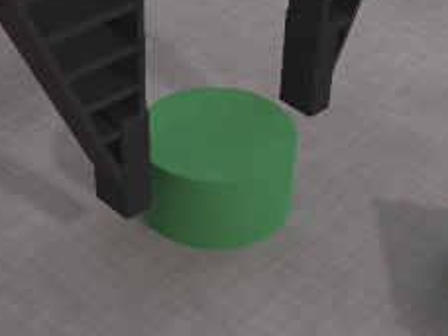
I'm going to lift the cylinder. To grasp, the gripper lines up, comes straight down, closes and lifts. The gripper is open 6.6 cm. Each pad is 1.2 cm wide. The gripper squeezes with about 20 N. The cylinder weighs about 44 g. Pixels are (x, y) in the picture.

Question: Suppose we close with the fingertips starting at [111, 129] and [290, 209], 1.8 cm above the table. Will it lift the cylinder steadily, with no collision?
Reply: Yes.
